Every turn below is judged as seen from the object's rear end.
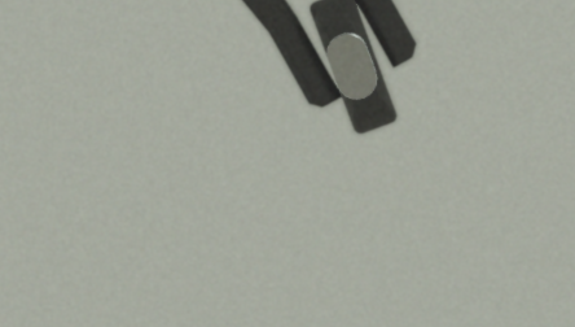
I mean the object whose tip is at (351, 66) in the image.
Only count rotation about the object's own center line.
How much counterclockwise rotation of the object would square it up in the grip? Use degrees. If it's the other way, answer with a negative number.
-9
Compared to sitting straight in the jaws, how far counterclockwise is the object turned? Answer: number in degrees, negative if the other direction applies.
9
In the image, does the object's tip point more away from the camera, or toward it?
toward
